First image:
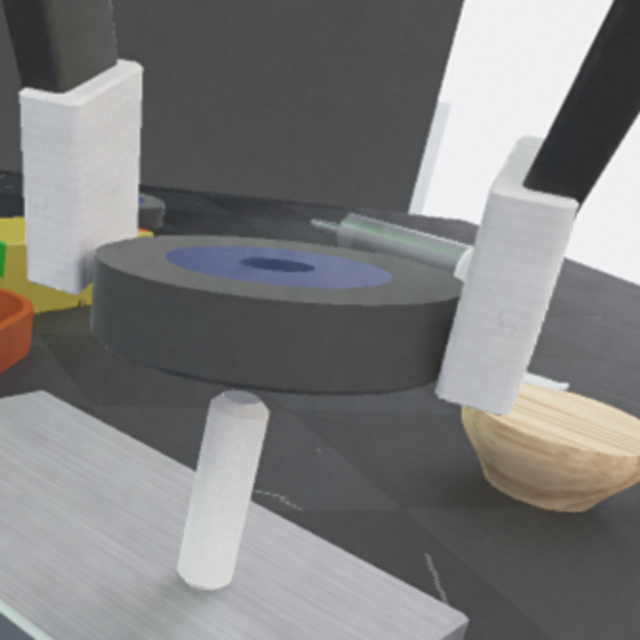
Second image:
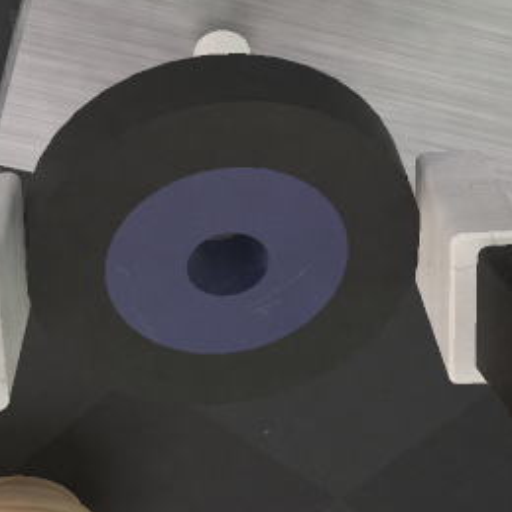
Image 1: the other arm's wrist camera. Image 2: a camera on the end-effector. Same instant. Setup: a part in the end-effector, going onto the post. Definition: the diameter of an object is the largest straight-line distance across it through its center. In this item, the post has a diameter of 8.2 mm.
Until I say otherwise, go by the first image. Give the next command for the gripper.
Swing the part's tail end 5° right and 2° closer to the camera, pivoting on its leading end. Move the part 1.7 mm left and 0.8 mm farther from the camera. Then guide it straight on.
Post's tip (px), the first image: (242, 397)
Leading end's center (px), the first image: (267, 343)
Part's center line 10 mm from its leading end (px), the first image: (276, 269)
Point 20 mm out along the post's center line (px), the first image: (272, 255)
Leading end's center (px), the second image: (216, 209)
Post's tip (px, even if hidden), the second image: (229, 170)
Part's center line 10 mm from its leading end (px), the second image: (227, 261)
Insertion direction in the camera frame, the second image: [-0.08, -0.58, 0.81]
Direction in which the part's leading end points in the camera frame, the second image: [-0.17, -0.58, 0.79]
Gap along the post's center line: 8.4 mm
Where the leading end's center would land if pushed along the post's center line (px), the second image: (214, 169)
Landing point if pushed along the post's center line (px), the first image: (254, 401)

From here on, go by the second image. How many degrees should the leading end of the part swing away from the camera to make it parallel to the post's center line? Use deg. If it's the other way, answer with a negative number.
1
